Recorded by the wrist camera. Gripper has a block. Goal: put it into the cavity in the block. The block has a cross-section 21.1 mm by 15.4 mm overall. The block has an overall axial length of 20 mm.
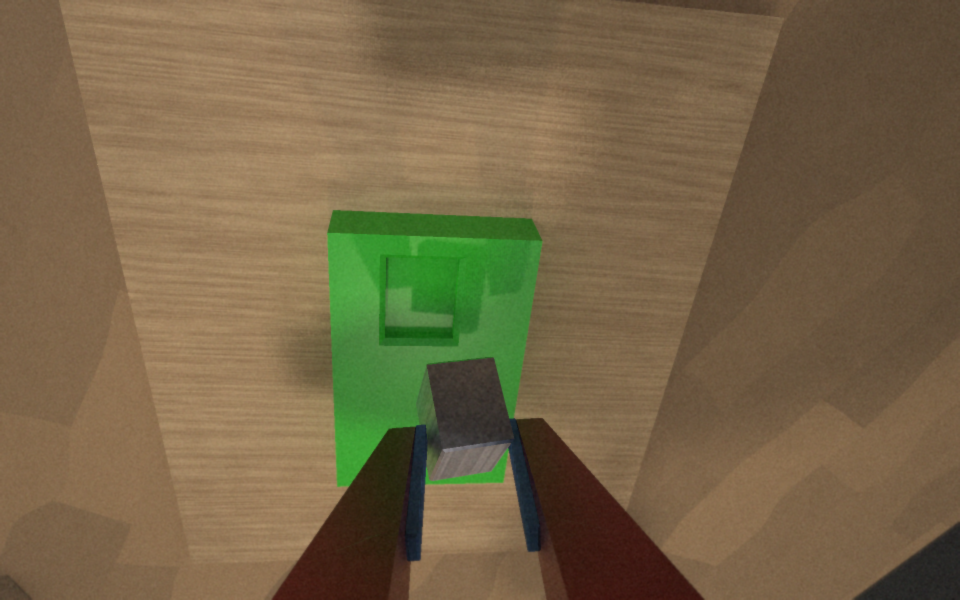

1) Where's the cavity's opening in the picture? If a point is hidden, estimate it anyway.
(421, 302)
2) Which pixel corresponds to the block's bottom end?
(452, 379)
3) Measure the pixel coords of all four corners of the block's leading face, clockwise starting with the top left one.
(428, 363), (490, 356), (473, 392), (418, 399)
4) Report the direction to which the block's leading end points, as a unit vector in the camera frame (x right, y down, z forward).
[-0.21, -0.84, 0.50]
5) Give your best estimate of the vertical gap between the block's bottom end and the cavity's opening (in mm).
20.4 mm
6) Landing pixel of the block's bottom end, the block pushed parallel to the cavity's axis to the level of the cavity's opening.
(446, 330)
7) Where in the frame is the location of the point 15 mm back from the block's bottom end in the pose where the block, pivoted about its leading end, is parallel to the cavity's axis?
(457, 423)
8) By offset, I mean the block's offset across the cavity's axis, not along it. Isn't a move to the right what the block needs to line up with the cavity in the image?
No
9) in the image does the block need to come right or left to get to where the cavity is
left
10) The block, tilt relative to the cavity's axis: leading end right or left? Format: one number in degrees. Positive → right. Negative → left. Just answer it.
-5
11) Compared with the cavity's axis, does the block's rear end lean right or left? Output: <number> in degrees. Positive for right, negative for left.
5
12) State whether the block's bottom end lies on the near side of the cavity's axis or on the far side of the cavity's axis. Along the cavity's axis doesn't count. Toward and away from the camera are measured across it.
Far side
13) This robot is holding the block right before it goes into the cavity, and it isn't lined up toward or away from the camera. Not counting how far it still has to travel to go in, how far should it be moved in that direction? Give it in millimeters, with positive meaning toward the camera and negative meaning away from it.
+9.3 mm
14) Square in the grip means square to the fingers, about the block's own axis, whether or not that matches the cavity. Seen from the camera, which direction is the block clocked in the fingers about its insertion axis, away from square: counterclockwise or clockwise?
clockwise
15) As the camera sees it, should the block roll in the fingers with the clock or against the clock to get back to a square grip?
against the clock
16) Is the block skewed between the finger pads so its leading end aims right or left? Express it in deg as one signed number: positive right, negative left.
-8
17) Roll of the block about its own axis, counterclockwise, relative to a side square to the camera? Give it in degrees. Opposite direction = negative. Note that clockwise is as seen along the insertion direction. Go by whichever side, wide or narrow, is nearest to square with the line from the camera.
-14
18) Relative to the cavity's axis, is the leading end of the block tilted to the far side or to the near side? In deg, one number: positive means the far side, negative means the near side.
-28
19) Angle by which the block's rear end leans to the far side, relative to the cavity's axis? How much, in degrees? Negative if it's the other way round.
28
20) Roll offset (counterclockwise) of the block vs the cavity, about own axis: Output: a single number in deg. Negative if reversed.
-1
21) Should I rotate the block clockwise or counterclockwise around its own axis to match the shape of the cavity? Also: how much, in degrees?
Counterclockwise, 1 degree
